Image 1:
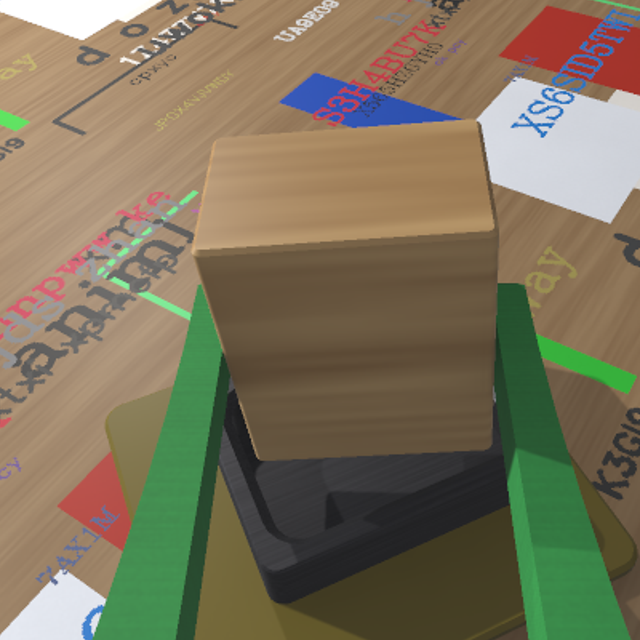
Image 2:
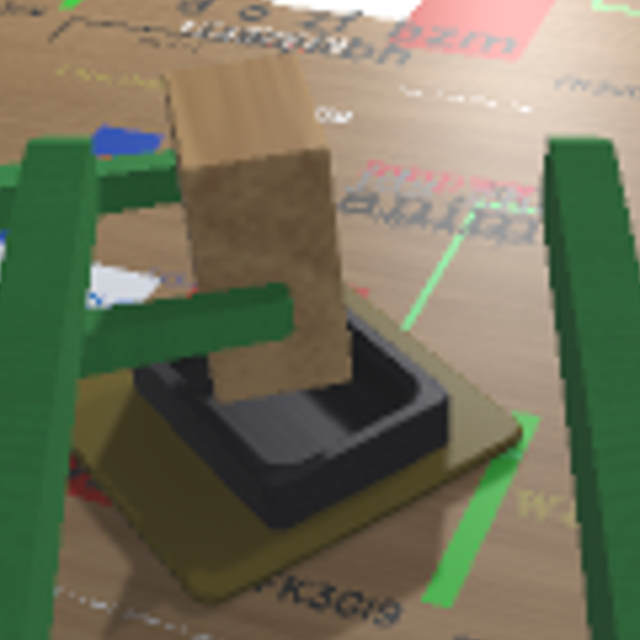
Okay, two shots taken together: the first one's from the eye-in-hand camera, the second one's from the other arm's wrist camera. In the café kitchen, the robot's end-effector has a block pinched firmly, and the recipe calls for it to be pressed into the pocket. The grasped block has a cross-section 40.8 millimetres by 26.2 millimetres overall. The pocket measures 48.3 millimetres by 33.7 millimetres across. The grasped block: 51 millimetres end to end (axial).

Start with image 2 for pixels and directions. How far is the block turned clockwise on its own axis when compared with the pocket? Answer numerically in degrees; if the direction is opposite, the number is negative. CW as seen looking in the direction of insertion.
24
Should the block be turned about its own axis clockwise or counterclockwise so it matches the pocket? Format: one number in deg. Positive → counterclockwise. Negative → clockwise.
24
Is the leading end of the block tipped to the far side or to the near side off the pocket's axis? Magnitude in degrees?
near side, 3 degrees
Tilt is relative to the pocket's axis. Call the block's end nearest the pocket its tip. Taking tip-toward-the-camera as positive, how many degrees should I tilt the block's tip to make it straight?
-3 degrees
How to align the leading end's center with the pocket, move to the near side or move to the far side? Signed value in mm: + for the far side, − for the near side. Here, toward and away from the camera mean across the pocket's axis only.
1
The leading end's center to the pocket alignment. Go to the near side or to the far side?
far side
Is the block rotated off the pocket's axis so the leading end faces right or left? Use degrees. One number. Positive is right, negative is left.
1
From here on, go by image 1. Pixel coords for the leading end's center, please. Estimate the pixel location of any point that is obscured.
[372, 395]
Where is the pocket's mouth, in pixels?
[370, 418]
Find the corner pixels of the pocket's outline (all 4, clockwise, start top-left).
[223, 398], [440, 318], [526, 438], [283, 542]
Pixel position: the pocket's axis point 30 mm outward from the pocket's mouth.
[364, 312]
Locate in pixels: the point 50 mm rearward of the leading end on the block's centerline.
[344, 184]
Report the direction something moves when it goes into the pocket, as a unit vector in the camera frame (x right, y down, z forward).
[0.04, 0.72, 0.70]
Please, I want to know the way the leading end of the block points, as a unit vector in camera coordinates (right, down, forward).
[0.09, 0.71, 0.70]
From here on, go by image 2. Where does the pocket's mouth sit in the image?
[282, 366]
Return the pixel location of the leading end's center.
[270, 334]
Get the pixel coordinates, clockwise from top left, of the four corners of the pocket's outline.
[152, 340], [287, 280], [420, 392], [276, 465]
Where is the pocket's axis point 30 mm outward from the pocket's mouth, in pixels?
[268, 244]
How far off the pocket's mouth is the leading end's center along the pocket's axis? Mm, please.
9 mm
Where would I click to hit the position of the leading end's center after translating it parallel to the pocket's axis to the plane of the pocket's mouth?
[275, 369]
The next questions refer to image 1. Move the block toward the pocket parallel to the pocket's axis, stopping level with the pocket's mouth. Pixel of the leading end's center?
[374, 424]
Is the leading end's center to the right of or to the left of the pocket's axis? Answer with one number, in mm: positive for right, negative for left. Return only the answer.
1
